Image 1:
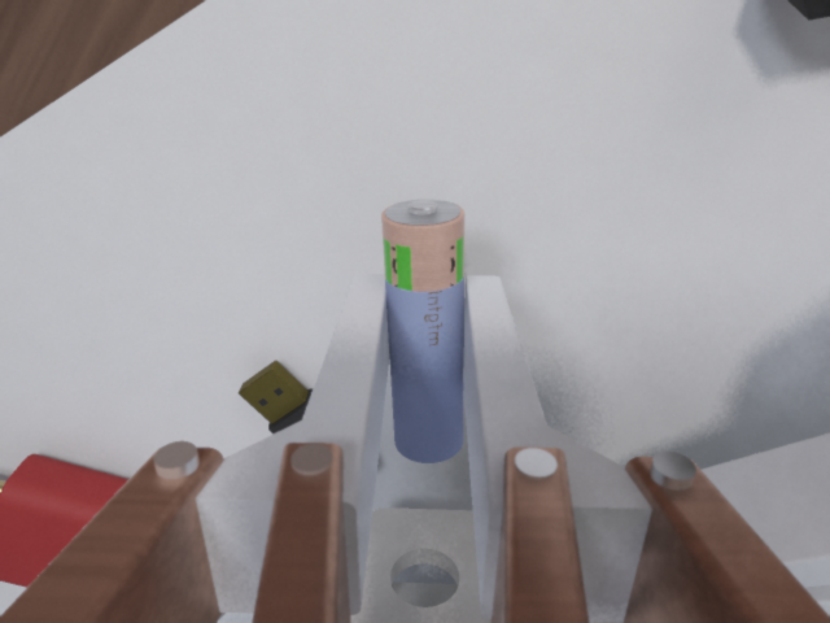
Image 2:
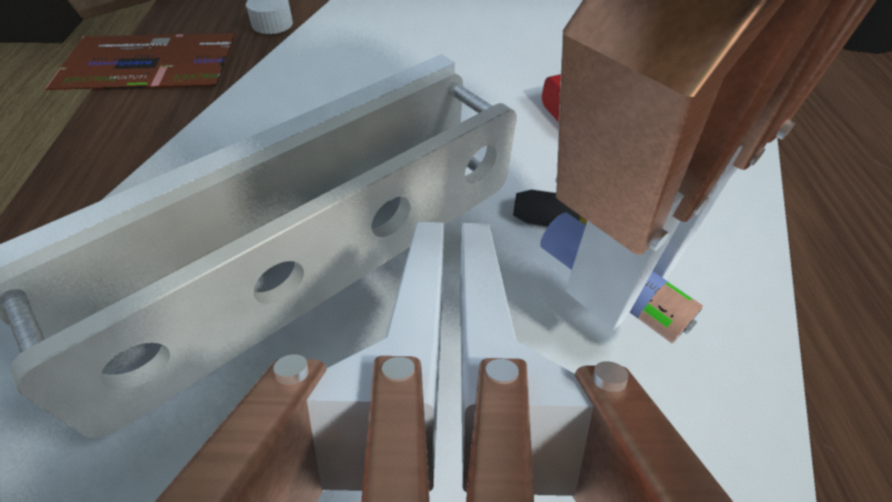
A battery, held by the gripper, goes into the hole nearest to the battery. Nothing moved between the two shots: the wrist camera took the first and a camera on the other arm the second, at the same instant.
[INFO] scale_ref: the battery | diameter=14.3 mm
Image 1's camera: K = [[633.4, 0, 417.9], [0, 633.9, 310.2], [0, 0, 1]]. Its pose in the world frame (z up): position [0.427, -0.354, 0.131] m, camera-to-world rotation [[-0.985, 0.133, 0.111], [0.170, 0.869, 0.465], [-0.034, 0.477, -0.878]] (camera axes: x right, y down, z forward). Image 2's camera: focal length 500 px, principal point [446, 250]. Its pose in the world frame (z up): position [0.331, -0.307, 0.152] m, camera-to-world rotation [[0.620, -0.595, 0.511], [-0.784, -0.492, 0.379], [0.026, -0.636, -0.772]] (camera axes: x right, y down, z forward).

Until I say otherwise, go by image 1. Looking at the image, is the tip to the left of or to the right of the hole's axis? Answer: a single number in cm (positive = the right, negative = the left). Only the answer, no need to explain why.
0.0
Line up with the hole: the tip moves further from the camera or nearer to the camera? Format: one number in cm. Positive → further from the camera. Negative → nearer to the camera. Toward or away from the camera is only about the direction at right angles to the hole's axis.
-0.5
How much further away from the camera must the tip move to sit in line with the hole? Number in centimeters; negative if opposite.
-0.5
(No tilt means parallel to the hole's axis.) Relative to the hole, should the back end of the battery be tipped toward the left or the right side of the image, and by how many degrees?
Toward the right side, 2 degrees
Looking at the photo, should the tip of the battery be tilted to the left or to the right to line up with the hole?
To the left.
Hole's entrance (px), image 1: [424, 576]
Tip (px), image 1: [429, 441]
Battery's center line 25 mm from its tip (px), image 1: [426, 337]
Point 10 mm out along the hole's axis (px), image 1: [425, 545]
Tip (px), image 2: [553, 229]
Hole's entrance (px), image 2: [481, 164]
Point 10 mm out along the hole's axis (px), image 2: [500, 179]
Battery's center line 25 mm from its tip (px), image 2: [616, 274]
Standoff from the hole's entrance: 3.6 cm
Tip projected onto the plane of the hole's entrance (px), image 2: [479, 174]
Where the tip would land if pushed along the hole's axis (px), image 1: [426, 559]
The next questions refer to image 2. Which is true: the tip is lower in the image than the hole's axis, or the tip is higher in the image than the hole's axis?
Lower
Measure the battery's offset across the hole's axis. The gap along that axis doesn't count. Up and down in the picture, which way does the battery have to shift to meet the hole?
Up
